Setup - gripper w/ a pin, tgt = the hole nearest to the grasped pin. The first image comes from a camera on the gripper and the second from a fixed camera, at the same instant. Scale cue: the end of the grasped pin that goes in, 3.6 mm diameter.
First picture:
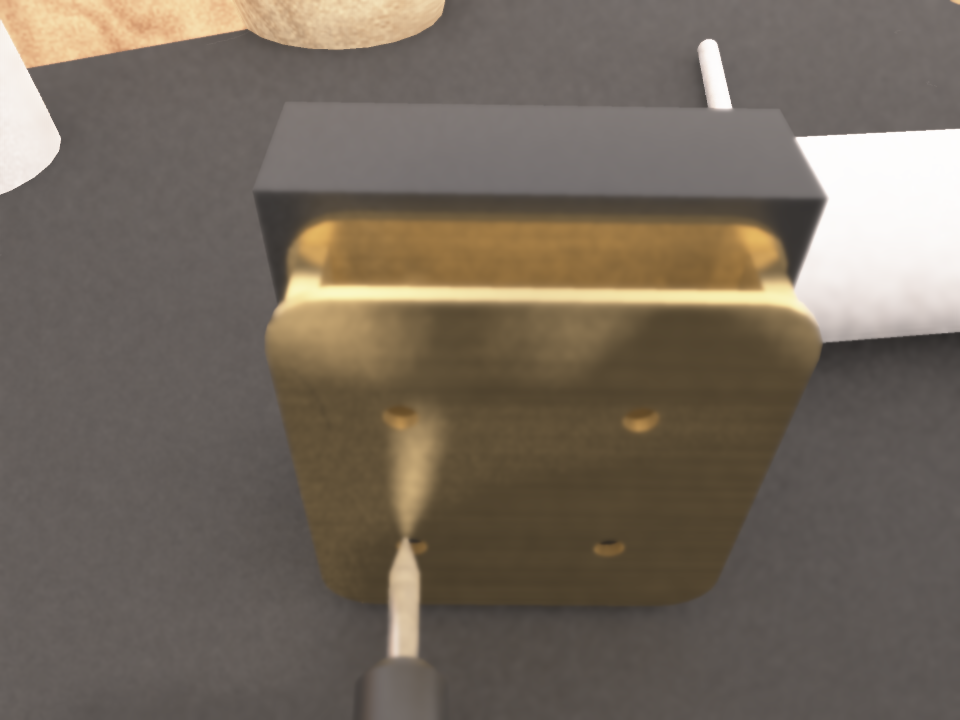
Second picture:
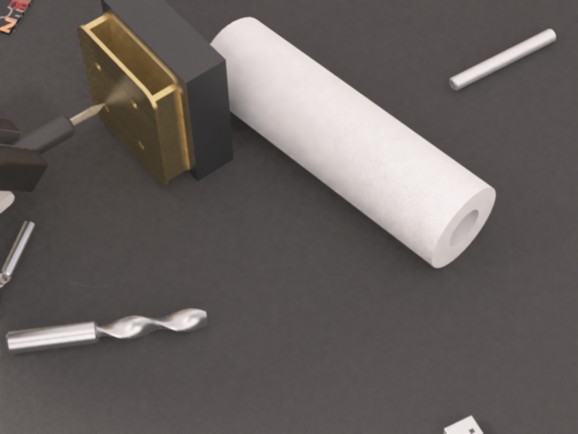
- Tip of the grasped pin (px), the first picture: [405, 539]
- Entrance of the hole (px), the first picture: [411, 546]
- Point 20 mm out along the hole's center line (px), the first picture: [401, 697]
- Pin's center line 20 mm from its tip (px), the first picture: [401, 685]
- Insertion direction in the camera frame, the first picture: [0.00, -0.71, 0.71]
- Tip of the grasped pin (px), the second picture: [104, 104]
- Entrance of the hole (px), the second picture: [106, 108]
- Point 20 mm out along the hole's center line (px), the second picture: [67, 130]
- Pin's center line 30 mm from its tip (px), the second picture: [47, 136]
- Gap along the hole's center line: 0.2 mm
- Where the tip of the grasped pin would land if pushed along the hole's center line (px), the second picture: [104, 103]
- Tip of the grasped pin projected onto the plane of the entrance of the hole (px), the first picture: [405, 538]
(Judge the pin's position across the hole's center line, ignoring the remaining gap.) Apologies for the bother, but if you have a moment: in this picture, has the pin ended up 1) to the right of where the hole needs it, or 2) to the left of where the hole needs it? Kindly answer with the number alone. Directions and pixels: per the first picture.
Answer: 2
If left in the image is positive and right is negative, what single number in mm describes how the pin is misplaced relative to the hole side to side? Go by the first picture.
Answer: +0.9 mm
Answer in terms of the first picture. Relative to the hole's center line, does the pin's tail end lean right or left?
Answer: Right
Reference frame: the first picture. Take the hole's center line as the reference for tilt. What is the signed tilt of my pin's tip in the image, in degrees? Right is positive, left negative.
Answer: -2°
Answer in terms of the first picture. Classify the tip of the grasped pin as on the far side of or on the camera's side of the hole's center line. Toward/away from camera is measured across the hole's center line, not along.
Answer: Camera's side
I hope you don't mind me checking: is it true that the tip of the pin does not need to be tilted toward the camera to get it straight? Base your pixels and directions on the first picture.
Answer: No
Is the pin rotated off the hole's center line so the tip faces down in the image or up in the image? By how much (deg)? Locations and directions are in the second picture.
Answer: 0°
